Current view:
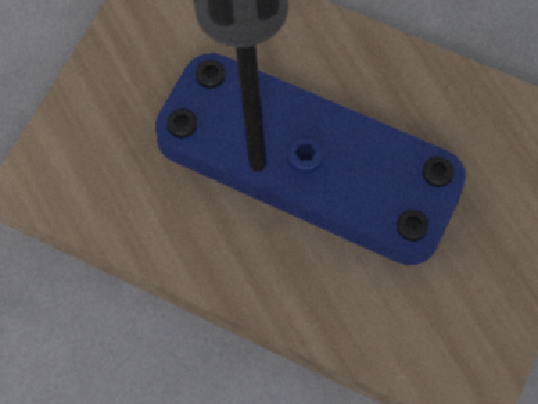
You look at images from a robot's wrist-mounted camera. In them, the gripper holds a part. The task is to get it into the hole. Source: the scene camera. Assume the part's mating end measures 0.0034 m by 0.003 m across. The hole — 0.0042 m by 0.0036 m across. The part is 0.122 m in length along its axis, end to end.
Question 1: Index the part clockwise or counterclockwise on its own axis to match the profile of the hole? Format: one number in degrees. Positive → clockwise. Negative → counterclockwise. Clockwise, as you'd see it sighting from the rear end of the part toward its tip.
-3
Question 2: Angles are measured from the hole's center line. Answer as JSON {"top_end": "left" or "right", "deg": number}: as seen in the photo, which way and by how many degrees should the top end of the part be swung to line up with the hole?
{"top_end": "right", "deg": 3}
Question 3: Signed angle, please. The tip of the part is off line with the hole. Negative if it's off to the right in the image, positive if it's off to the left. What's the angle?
-3°
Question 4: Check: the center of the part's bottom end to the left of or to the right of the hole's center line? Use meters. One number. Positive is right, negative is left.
-0.0091
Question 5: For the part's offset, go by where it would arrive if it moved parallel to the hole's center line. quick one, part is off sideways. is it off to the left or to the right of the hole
to the left
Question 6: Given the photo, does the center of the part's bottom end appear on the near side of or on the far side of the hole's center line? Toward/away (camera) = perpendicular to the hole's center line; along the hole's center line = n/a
near side
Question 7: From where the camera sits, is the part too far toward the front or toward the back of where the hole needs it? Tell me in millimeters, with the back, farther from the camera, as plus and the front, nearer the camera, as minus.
-5.4 mm
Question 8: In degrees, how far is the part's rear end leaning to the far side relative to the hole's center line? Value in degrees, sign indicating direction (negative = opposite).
+1
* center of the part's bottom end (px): [258, 165]
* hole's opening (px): [305, 152]
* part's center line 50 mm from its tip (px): [243, 24]
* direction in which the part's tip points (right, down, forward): [0.08, 0.52, 0.85]
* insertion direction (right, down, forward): [0.03, 0.50, 0.86]
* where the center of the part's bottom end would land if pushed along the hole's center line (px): [257, 174]
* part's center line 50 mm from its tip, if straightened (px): [258, 30]
